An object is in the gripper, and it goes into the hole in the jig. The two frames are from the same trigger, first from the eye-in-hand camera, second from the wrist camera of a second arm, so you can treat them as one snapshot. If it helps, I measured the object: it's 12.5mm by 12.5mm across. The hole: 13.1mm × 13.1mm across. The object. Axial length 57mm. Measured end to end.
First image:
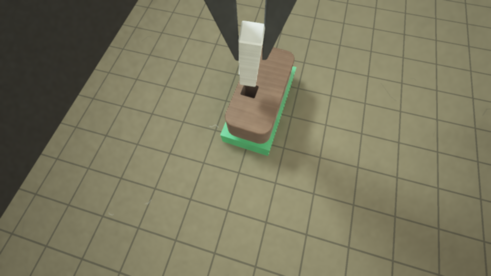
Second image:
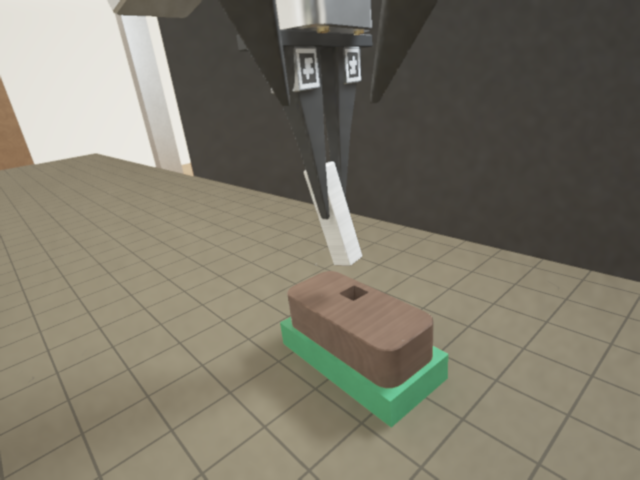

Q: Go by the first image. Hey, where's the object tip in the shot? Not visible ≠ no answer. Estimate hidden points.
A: (248, 78)
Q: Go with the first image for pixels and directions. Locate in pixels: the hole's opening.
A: (249, 90)
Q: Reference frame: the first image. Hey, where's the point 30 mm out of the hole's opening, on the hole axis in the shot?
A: (249, 67)
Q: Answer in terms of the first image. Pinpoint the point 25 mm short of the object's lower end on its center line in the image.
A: (249, 62)
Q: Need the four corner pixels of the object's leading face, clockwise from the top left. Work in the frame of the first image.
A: (242, 70), (256, 72), (254, 86), (240, 84)
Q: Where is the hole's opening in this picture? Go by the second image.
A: (353, 292)
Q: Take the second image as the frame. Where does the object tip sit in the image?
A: (348, 261)
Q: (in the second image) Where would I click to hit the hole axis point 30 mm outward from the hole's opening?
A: (350, 246)
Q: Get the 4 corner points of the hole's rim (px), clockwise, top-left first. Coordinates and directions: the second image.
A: (338, 293), (354, 285), (369, 292), (353, 301)
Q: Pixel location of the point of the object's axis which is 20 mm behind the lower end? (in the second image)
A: (338, 229)
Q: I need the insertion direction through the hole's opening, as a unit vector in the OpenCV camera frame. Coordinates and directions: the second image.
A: [0.10, 0.92, 0.38]
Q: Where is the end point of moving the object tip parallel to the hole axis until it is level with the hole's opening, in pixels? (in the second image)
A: (350, 291)
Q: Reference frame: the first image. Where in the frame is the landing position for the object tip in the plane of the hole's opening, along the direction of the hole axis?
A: (248, 92)
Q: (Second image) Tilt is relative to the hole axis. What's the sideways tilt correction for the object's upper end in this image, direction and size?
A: Right, 11.7°
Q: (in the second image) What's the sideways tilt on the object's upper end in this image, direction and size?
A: Left, 11.7°
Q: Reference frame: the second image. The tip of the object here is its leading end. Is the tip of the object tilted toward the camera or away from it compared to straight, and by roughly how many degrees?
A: Toward the camera, 3.9°
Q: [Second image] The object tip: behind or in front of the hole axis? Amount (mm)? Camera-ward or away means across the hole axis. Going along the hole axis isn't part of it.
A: 1.8 mm behind
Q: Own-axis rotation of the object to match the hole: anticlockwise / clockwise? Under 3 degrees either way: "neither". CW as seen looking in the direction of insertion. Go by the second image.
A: clockwise
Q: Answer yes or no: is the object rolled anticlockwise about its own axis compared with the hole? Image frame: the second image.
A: yes
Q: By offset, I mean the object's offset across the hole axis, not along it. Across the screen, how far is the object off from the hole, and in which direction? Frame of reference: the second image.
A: 1.7 mm to the left
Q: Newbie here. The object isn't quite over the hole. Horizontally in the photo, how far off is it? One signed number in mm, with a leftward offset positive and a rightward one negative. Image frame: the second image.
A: +1.7 mm
